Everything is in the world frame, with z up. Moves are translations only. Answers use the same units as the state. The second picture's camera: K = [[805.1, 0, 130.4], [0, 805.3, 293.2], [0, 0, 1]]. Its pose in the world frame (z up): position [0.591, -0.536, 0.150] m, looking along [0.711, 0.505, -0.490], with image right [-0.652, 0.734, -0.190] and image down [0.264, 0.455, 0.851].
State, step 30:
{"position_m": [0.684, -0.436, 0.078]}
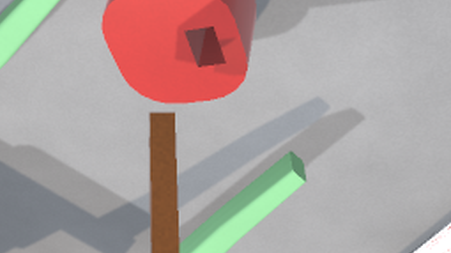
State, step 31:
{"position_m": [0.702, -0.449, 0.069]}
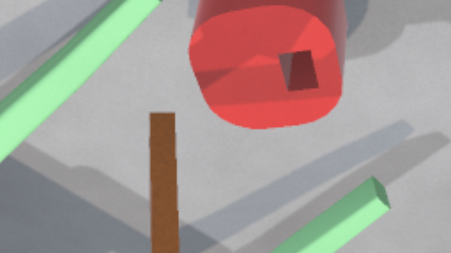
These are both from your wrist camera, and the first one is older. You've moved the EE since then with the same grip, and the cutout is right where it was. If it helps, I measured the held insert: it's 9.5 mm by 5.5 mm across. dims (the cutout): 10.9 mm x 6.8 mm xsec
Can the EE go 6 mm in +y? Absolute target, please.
[0.702, -0.443, 0.069]
